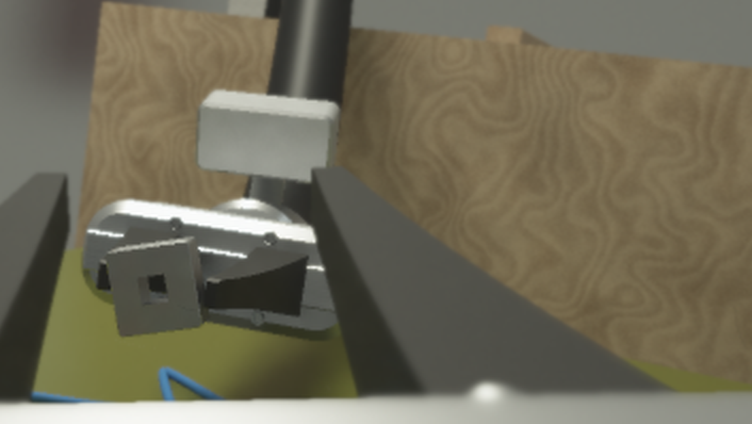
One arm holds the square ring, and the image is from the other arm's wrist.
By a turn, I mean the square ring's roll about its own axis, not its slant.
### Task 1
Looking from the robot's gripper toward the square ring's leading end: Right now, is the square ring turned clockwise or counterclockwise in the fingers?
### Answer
Clockwise
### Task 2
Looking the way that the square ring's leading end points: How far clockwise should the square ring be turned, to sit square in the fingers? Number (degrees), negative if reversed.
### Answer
-17
